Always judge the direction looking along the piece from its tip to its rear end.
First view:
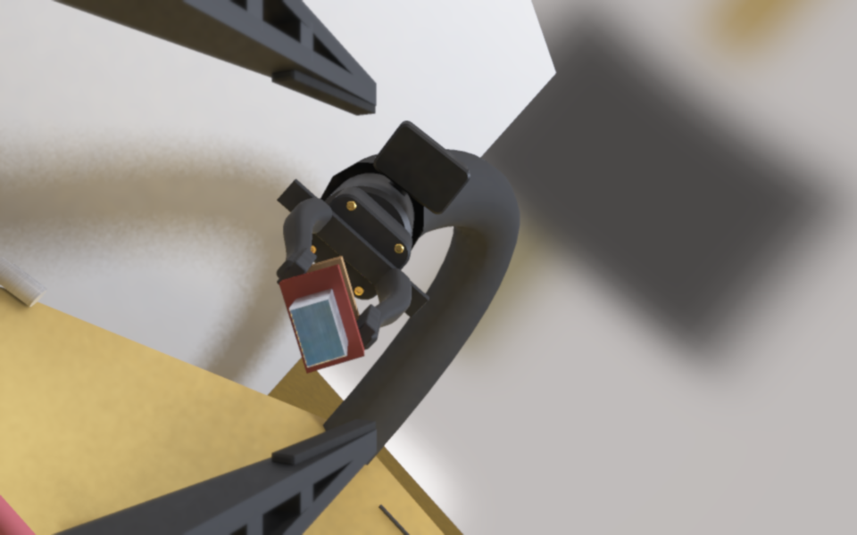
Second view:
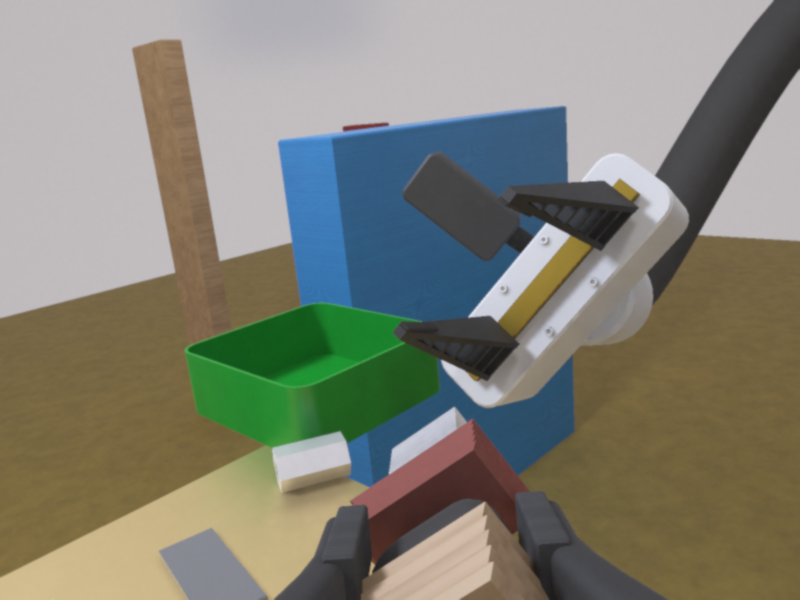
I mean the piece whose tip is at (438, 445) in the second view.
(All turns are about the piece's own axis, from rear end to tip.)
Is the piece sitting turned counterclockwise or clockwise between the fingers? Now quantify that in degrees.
32 degrees clockwise
